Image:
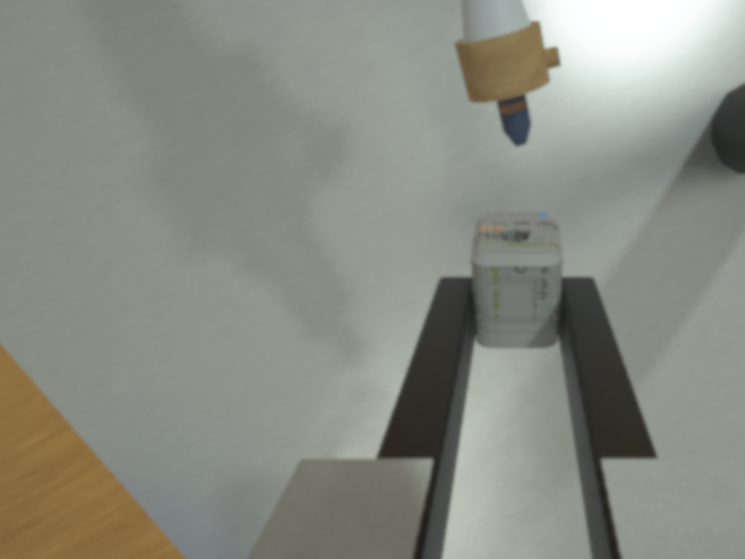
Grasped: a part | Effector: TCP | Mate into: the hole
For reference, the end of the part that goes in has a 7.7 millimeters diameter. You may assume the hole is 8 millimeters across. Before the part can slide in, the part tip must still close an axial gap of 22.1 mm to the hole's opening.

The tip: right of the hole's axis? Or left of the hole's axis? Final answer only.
right

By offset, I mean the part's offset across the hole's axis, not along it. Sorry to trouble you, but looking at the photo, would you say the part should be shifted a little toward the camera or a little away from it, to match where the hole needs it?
toward

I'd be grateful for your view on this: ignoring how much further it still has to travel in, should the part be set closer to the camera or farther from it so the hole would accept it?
closer

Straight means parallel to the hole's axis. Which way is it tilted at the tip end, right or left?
right

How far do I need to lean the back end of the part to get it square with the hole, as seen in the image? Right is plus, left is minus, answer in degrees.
12.4°

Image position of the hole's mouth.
(515, 235)

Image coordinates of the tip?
(520, 143)

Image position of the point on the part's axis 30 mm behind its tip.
(494, 19)

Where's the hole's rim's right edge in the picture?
(529, 235)

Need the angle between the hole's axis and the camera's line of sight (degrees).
62.6°

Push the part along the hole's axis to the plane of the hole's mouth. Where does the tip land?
(520, 218)
